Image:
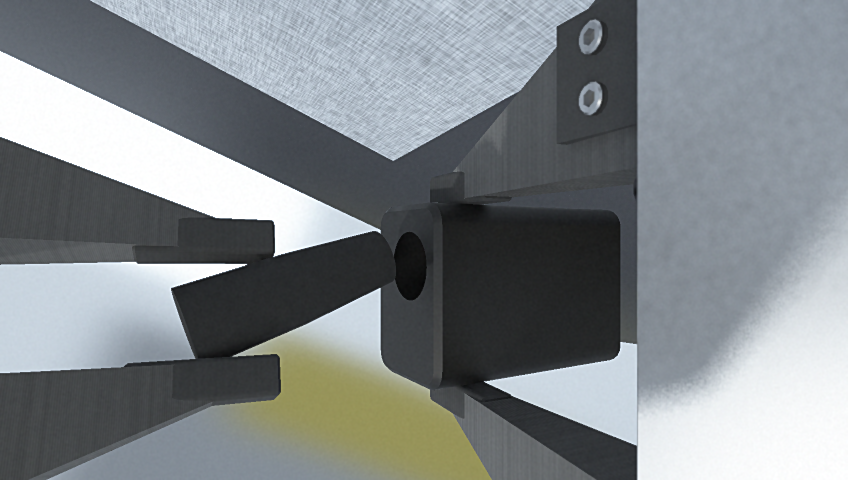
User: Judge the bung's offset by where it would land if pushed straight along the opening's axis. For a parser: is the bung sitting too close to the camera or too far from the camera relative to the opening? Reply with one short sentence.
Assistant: It is too far from the camera.

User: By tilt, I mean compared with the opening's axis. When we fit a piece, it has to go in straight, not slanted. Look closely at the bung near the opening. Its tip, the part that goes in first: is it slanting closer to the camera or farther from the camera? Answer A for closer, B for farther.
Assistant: A

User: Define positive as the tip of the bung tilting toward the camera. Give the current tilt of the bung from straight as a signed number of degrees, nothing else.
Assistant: 2

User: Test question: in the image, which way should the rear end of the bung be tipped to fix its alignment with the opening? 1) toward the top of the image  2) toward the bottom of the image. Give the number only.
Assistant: 1

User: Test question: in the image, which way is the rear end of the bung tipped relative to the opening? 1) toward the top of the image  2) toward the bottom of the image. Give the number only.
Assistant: 2

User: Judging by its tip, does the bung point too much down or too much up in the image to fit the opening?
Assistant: up

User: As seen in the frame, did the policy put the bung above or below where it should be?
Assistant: Above
